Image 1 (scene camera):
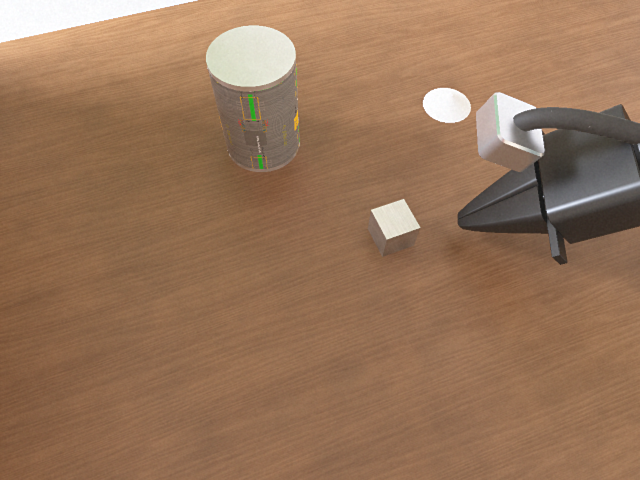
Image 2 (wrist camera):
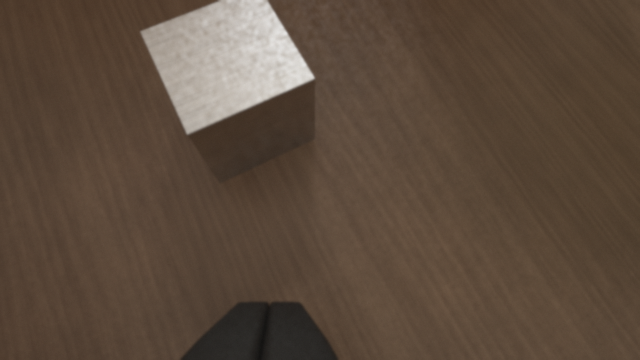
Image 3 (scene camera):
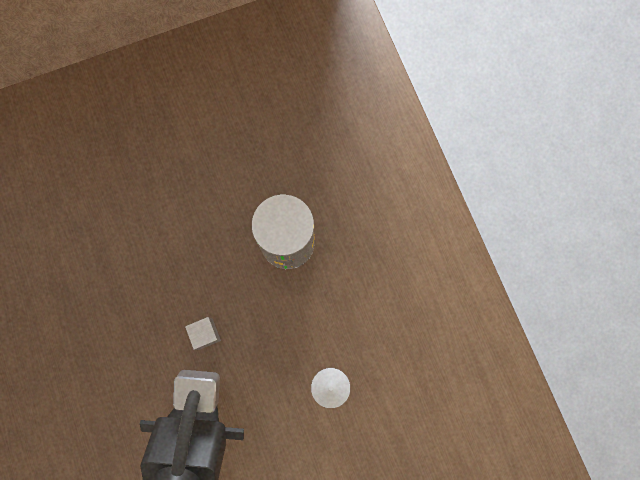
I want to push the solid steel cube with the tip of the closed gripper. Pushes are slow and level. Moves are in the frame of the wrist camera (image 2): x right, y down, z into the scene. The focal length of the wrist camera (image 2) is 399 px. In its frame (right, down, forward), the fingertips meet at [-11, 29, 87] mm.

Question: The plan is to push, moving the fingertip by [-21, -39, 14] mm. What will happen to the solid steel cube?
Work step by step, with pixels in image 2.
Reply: The push goes from [270, 312] to [196, 141].
In image 2, it goes mostly up.
The center of mass is at [237, 91]. Projected to the push's height, it's at [235, 85].
The push's line passes left of the center of mass.
Pushing up, left of the center of mass, turns it clockwise.
Answer: It slides, and turns clockwise by about 15° (seen from above).

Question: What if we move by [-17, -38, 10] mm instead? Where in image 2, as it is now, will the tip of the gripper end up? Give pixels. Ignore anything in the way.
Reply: [204, 143]
